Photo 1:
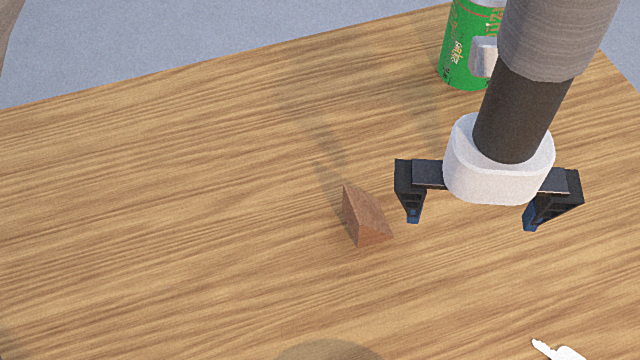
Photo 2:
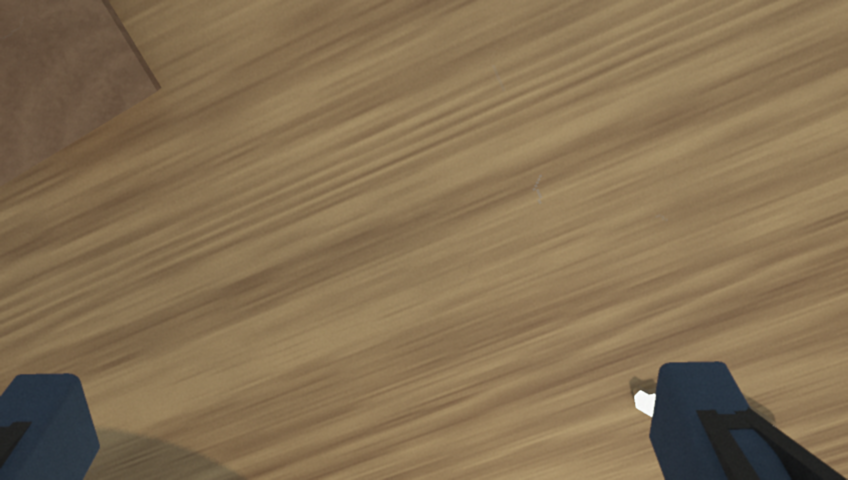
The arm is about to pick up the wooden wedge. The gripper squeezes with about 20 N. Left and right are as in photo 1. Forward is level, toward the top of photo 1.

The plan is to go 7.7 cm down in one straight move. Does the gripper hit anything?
No.
